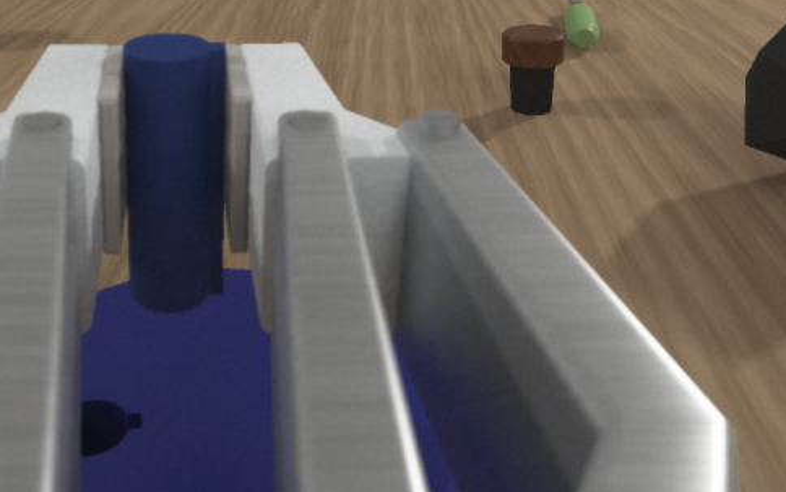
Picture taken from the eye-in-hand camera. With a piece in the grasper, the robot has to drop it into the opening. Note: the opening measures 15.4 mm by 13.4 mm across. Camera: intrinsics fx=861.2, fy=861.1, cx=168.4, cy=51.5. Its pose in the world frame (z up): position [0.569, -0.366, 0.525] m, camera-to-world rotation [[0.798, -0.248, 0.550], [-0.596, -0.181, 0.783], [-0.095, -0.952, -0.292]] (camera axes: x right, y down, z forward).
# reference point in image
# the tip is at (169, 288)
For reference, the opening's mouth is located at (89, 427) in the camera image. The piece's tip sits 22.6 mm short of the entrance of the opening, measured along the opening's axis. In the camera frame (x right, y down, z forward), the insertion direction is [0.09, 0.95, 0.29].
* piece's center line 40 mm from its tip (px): (167, 56)
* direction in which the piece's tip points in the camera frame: [0.01, 0.95, 0.33]
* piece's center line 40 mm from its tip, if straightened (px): (144, 55)
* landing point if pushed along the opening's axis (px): (181, 404)
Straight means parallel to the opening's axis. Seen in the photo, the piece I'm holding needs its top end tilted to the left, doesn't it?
Yes
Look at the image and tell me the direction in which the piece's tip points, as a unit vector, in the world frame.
[-0.05, 0.08, -1.00]
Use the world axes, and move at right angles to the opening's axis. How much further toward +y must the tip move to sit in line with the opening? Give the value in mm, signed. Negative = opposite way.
6.2
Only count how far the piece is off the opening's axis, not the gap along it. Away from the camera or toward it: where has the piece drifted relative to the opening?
Away from it
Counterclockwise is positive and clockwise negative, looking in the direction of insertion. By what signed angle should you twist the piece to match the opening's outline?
+5.0°
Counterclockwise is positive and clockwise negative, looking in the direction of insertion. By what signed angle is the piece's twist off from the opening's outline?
-5.0°
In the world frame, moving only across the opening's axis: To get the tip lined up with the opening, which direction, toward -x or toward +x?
-x
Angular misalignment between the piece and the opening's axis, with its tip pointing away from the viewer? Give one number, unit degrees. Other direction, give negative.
2.6
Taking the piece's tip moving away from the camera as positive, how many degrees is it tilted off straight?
2.6°
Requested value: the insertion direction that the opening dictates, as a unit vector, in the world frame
[0.00, 0.00, -1.00]
